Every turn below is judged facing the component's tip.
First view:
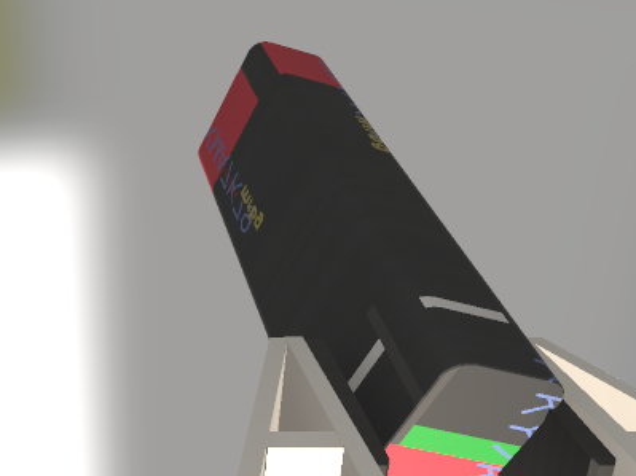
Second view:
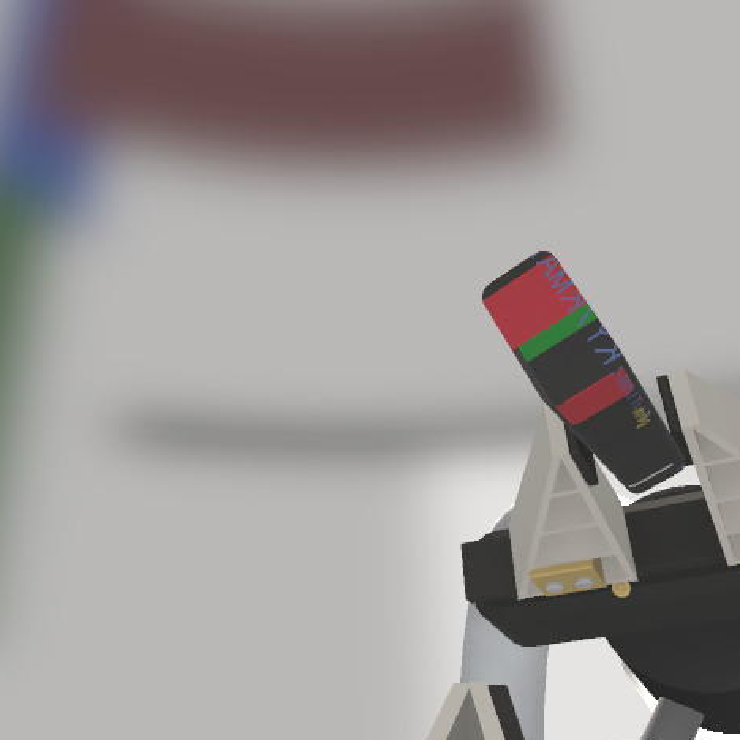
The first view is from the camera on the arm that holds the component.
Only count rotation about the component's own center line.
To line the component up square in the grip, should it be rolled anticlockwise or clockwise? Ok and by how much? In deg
clockwise, 18°
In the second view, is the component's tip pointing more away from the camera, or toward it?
toward
